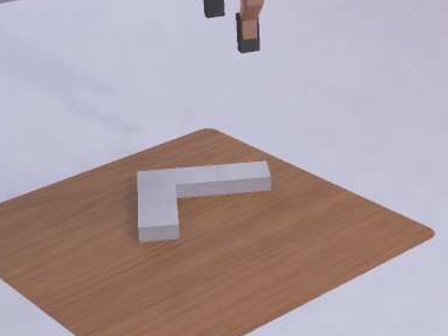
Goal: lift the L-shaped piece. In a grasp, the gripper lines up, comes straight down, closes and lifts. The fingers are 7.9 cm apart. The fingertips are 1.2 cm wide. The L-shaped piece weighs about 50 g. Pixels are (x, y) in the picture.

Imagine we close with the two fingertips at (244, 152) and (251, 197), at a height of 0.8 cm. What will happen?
It's held firmly, and lifts cleanly.
